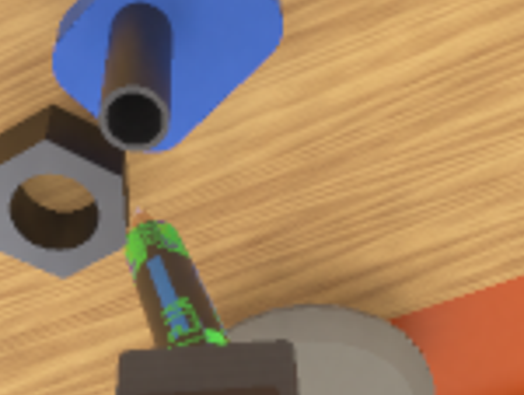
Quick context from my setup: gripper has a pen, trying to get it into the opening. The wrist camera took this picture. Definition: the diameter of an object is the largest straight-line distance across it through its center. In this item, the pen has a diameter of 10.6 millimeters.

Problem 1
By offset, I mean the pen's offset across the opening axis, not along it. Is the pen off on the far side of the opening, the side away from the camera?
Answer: Yes
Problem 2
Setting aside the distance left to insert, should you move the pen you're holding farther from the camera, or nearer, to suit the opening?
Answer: Nearer
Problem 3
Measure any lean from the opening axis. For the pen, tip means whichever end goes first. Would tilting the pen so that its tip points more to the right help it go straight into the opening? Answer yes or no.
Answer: yes
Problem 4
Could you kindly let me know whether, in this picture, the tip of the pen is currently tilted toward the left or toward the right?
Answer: The tip is tilted toward the left.
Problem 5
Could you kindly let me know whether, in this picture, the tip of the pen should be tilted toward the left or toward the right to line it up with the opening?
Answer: The tip should be tilted toward the right.
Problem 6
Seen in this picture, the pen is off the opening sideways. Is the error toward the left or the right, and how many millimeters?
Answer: Toward the right, 2 mm
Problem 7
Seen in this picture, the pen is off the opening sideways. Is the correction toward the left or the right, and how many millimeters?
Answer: Toward the left, 2 mm
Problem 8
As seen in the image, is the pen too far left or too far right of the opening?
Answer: Too far right
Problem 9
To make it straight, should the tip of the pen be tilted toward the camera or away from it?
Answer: The tip should be tilted 14.5° toward the camera.
